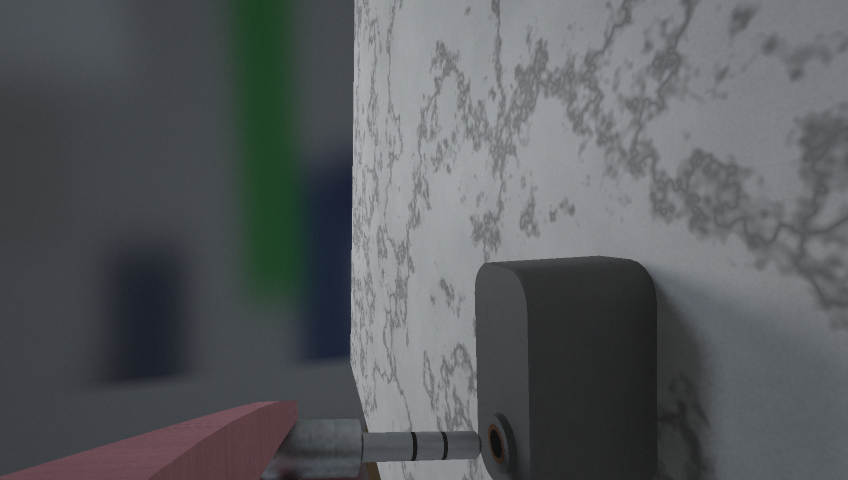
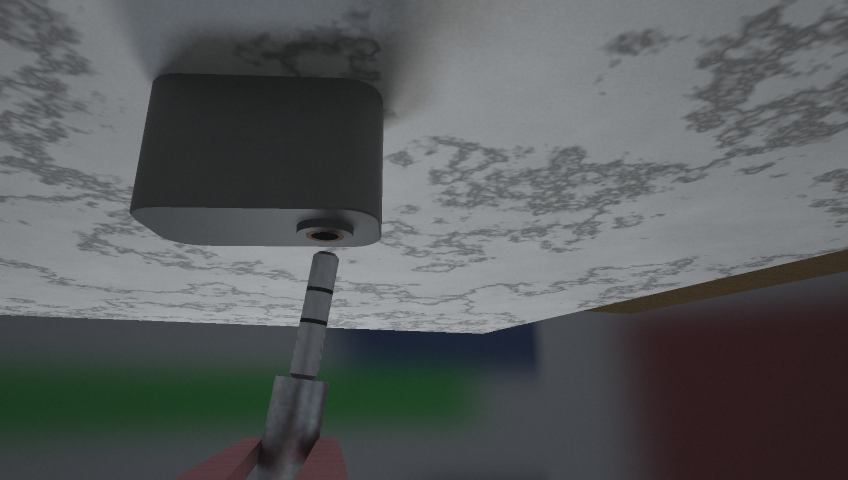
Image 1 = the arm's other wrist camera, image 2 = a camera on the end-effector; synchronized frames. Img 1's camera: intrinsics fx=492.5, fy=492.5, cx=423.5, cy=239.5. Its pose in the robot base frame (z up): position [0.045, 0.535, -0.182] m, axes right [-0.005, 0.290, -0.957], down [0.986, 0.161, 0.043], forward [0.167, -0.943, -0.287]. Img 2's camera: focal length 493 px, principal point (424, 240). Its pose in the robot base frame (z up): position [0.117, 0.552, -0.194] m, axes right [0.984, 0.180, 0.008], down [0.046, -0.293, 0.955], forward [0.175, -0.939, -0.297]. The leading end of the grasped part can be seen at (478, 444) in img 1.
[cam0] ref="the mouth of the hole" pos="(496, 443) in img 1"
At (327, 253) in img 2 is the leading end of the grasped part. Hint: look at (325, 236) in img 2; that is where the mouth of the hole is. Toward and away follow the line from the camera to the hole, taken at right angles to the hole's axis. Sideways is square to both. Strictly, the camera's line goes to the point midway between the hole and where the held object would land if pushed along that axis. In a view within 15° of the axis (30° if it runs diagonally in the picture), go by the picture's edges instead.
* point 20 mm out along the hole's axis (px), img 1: (417, 457)
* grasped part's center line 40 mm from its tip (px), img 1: (312, 448)
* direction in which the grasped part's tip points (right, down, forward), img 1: [0.96, 0.09, 0.28]
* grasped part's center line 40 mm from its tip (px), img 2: (293, 425)
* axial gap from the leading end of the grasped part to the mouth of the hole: 3.9 mm
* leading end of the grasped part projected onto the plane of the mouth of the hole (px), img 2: (327, 238)
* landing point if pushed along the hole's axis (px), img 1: (492, 442)

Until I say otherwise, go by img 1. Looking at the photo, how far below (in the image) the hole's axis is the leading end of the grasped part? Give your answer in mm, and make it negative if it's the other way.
-0.5

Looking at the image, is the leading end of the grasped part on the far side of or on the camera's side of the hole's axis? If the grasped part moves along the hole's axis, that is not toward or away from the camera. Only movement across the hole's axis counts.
far side

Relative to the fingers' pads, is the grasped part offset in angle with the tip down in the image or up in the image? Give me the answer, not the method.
down

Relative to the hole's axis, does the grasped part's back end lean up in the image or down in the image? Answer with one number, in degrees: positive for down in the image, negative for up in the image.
-7

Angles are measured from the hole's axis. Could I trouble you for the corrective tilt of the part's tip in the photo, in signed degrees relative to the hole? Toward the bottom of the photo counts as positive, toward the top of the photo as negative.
-7°

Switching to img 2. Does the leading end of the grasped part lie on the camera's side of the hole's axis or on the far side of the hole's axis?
far side

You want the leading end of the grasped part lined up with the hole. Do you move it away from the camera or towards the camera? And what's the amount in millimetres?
towards, 1.8 mm
